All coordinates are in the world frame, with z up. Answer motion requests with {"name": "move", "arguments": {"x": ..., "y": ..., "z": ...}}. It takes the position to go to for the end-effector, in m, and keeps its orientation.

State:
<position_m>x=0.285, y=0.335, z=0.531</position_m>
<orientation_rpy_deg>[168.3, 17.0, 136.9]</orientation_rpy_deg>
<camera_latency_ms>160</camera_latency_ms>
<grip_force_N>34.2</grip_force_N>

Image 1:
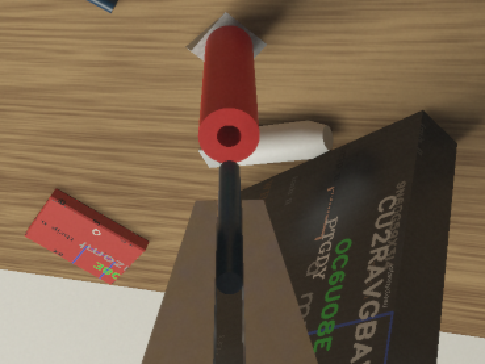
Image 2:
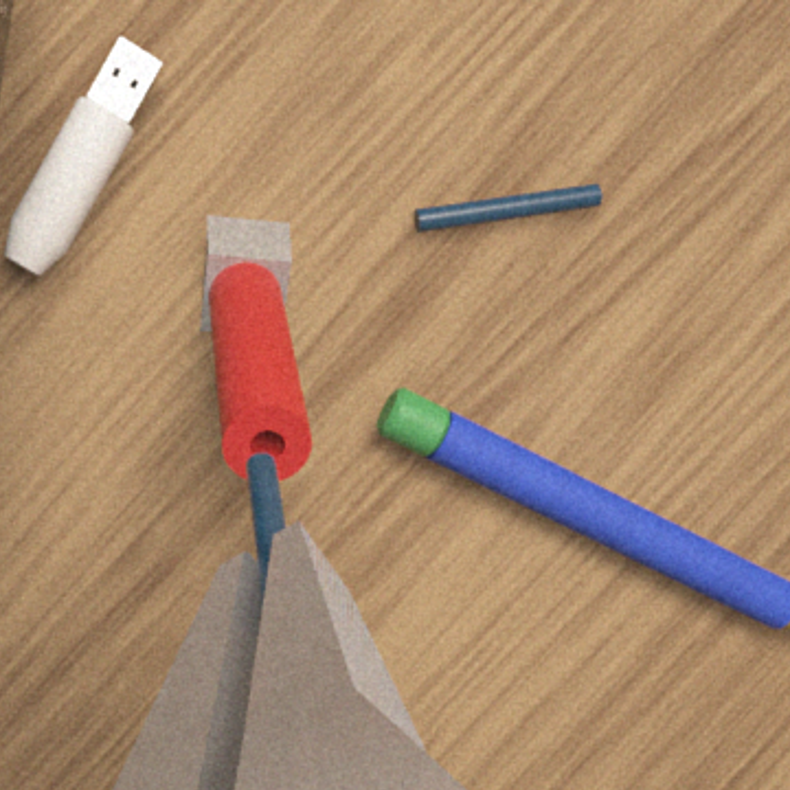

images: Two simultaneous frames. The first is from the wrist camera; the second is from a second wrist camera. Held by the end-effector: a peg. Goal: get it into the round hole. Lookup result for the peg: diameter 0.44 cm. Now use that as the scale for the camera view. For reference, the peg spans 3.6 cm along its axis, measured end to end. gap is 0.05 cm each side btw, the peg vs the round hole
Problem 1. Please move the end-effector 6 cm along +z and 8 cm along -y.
{"name": "move", "arguments": {"x": 0.285, "y": 0.255, "z": 0.591}}
